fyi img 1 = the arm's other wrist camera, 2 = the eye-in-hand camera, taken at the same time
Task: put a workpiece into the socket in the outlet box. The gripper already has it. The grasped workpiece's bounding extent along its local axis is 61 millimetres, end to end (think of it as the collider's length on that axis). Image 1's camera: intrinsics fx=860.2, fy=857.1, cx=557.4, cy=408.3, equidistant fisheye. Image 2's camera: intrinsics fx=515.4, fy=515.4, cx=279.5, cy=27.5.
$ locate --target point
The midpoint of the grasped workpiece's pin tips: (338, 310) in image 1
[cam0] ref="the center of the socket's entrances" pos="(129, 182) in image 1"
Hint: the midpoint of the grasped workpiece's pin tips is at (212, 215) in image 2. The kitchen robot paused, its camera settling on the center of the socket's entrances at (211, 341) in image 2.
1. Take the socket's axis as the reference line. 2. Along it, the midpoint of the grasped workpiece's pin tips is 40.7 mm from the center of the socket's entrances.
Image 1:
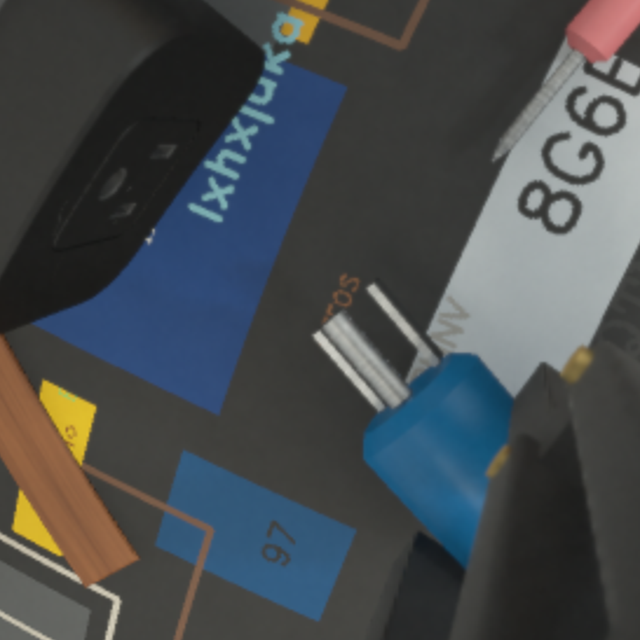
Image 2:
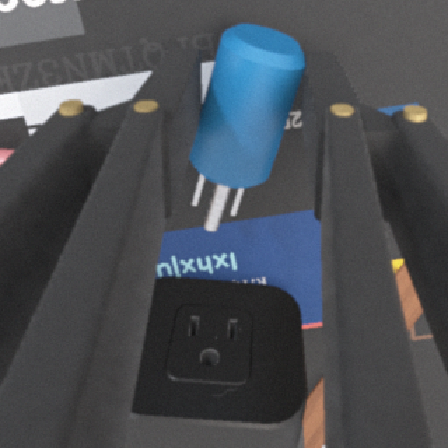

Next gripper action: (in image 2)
Tilt the workpiece's rear end 9° to the left, pivoting on its tip. Move the workpiece 4 mm to the right and 9 mm nearer to the camera. Then slide it straight in.
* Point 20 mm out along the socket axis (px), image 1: (214, 258)
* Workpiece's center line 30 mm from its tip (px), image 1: (453, 442)
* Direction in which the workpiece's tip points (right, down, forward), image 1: [-0.62, -0.75, -0.24]
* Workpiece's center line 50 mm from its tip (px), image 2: (256, 72)
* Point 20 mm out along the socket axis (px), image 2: (217, 290)
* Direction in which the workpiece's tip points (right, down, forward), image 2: [-0.29, 0.92, 0.26]
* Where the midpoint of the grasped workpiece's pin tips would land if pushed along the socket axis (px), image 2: (201, 318)
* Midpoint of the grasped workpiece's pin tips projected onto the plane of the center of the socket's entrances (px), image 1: (165, 160)
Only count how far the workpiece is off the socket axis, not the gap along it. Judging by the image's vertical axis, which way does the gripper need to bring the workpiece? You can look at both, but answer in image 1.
Down
